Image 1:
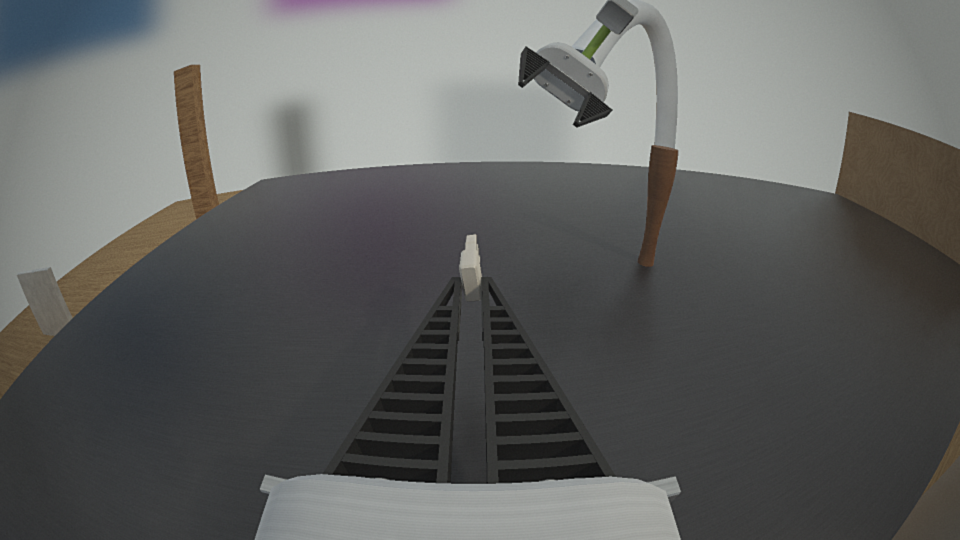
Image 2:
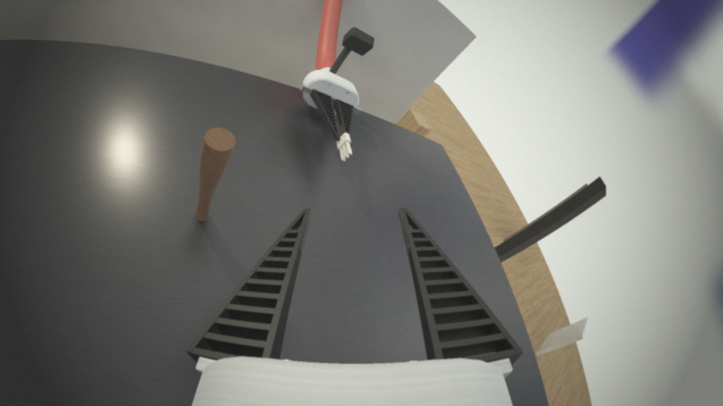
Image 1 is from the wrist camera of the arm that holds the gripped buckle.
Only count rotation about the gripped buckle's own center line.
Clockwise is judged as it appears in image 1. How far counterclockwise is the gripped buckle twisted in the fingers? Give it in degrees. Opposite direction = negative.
8

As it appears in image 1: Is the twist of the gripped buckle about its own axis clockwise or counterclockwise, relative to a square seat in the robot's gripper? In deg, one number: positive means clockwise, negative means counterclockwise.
-8

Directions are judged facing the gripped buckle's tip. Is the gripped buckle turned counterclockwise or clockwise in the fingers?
Clockwise
